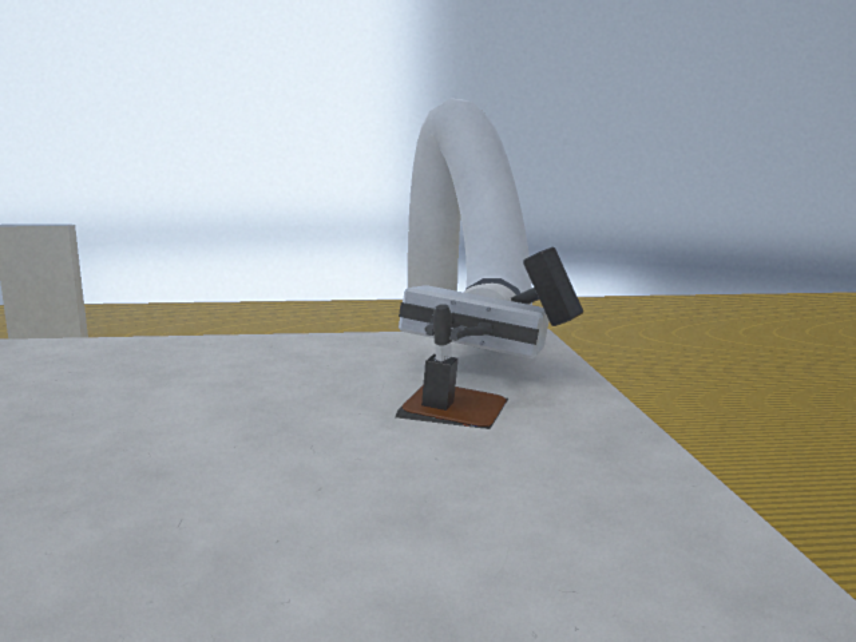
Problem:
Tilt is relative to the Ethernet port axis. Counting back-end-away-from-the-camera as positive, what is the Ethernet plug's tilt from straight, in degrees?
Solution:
-11 degrees
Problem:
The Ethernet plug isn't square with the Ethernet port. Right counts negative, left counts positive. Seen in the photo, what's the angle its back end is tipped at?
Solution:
7°
